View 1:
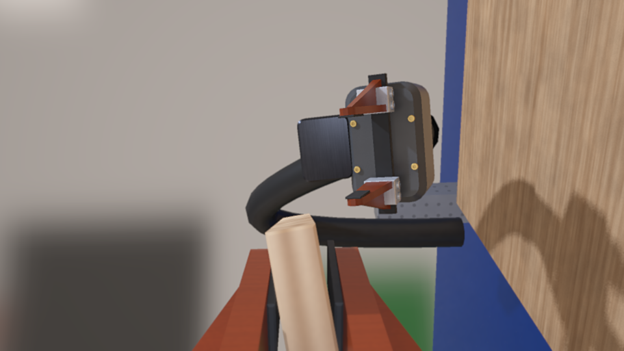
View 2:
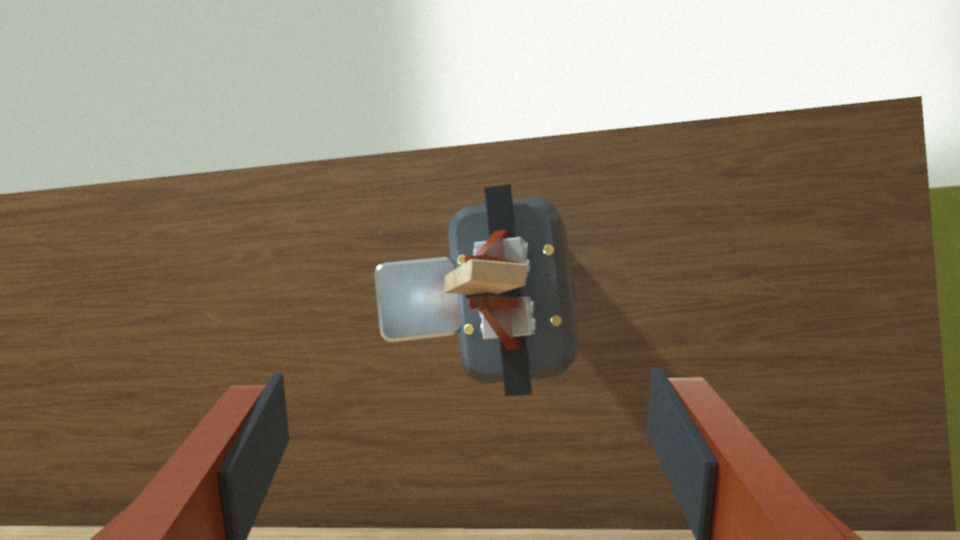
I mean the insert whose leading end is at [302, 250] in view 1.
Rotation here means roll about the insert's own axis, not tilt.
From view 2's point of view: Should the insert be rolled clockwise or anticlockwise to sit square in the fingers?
anticlockwise
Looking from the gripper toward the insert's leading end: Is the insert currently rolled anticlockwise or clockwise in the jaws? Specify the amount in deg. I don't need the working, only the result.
anticlockwise, 9.5 degrees
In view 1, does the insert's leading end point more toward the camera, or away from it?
away
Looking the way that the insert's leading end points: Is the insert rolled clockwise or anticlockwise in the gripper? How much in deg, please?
anticlockwise, 9.5 degrees
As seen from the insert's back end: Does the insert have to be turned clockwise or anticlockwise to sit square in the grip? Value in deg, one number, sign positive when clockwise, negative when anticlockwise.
9.5
